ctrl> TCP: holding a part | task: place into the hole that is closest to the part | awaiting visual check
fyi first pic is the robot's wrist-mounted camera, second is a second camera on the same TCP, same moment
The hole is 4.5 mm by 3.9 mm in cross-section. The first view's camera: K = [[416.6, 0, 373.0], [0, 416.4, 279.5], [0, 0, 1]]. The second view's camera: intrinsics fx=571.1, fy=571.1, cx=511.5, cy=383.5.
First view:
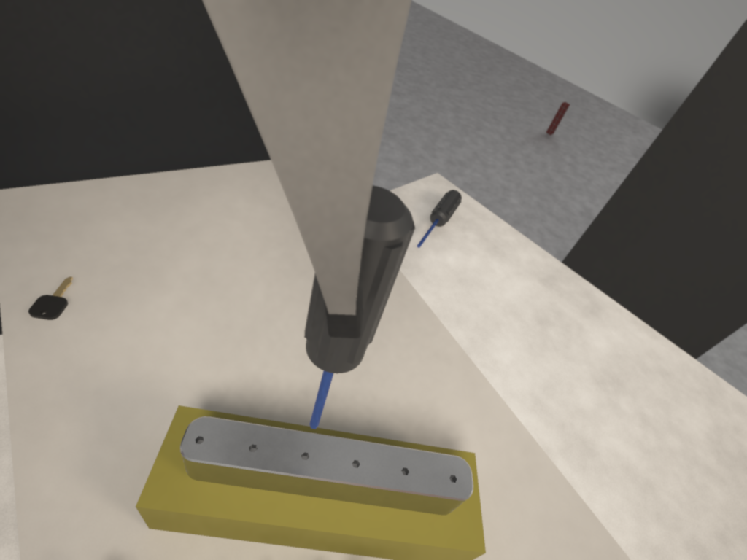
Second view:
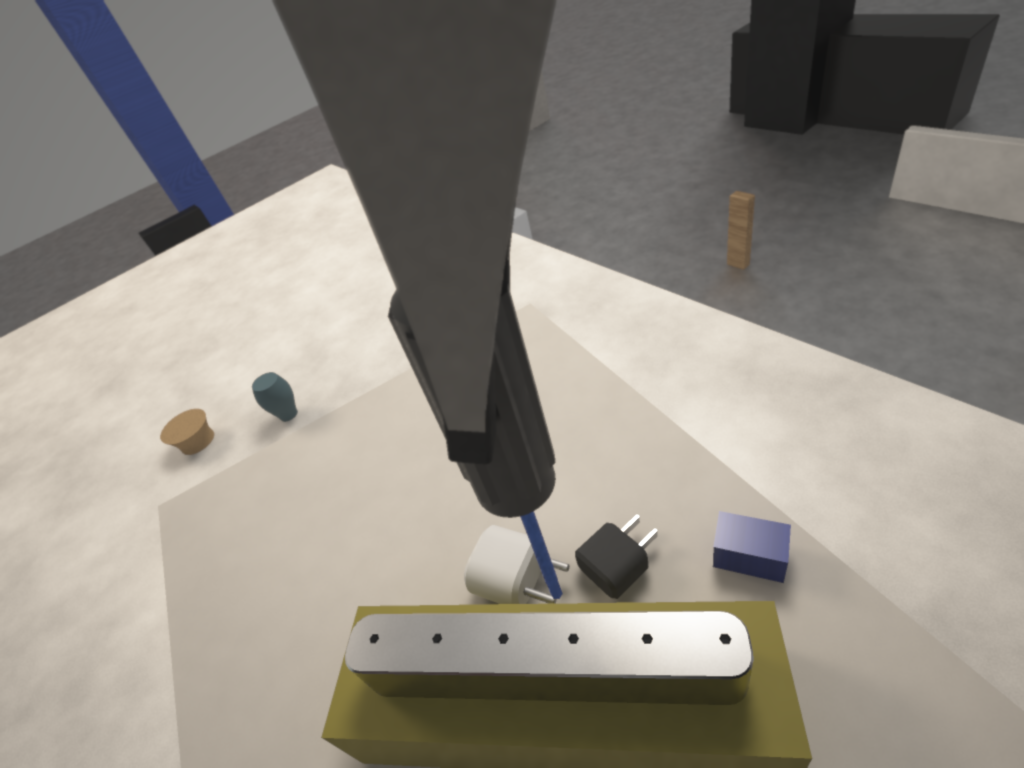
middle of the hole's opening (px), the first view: (305, 456)
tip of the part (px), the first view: (313, 425)
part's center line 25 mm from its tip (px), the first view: (320, 399)
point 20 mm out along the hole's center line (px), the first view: (309, 441)
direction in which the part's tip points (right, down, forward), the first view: [-0.22, 0.68, 0.70]
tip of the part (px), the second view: (556, 594)
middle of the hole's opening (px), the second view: (573, 638)
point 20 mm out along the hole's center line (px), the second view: (565, 616)
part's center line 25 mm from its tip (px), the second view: (543, 557)
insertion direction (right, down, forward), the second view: [0.22, 0.70, 0.68]
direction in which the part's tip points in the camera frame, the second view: [0.22, 0.70, 0.68]
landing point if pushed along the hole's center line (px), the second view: (573, 639)
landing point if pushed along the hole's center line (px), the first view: (305, 456)
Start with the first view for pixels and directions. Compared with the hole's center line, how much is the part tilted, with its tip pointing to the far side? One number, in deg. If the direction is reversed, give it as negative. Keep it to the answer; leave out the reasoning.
0
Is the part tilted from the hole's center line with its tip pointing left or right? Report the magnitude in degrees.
0°
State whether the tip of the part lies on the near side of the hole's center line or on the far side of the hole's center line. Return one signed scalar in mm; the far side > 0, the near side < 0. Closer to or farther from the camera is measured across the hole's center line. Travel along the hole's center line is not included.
0.1
